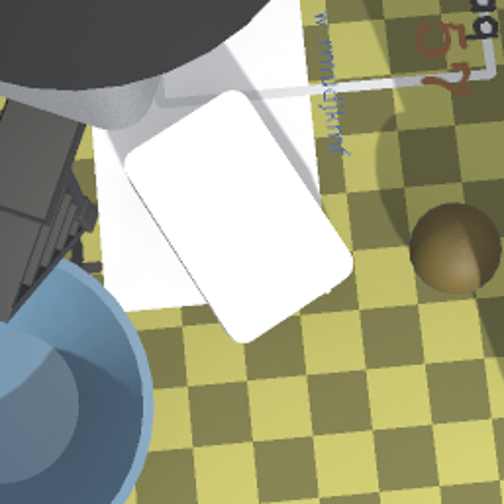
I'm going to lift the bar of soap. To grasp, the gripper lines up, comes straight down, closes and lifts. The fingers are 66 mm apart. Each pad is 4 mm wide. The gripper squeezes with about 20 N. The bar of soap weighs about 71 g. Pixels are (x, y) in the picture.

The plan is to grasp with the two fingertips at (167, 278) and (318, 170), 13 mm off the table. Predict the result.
It's held firmly, and lifts cleanly.
